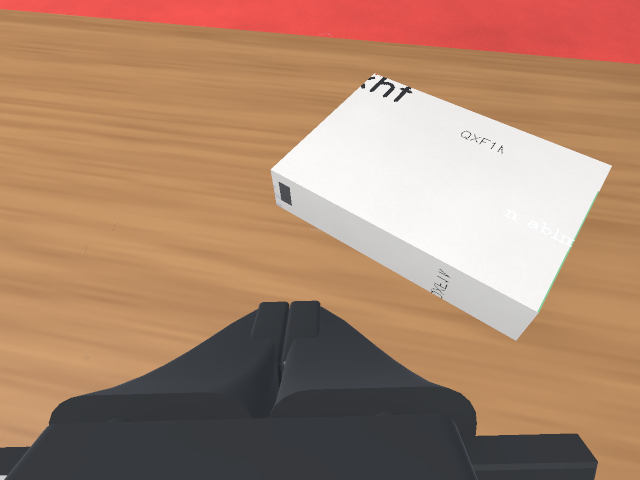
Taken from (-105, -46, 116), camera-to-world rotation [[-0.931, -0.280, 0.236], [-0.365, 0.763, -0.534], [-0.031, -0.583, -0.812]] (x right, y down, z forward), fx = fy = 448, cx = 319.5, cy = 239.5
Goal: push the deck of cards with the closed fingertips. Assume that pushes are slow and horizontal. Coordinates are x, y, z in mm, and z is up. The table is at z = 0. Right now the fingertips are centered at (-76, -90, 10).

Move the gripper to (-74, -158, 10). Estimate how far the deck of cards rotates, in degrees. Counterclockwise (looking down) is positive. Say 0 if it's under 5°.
-34

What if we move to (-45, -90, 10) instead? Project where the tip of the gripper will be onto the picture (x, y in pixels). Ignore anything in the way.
(188, 280)

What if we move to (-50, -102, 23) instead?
(213, 224)

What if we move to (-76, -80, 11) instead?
(273, 352)
